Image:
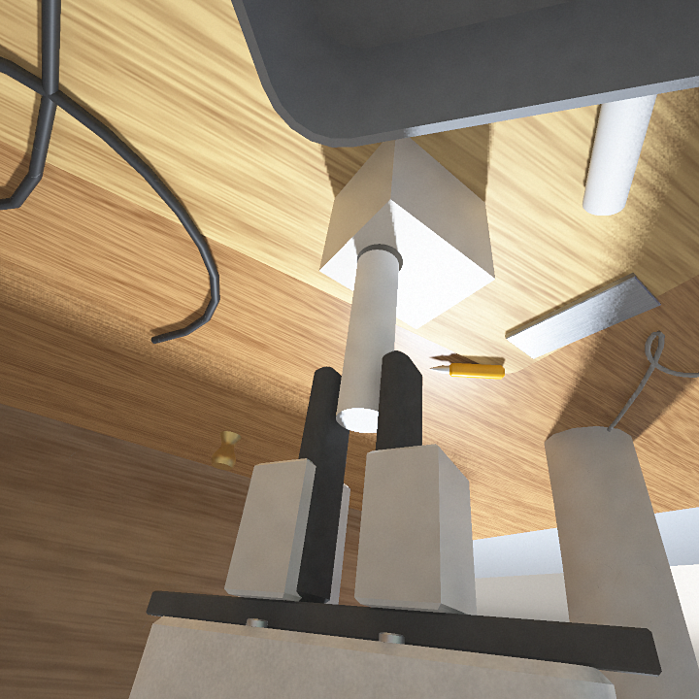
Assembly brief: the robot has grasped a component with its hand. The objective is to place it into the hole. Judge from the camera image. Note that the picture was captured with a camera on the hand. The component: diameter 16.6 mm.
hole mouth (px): [379, 262]
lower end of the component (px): [378, 264]
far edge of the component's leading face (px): [376, 277]
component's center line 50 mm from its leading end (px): [368, 369]
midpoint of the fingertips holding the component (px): [367, 370]
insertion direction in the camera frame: [0.11, -0.81, 0.58]
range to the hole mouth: 17.3 cm
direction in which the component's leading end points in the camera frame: [0.11, -0.81, 0.58]
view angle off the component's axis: 42.8°
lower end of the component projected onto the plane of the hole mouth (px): [378, 260]
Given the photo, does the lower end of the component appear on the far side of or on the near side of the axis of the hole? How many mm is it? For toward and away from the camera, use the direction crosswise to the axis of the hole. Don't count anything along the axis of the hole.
near side, 0.9 mm
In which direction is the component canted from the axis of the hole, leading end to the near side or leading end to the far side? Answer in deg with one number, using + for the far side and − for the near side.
0.0
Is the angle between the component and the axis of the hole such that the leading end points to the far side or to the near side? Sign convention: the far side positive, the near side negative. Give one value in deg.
0.0
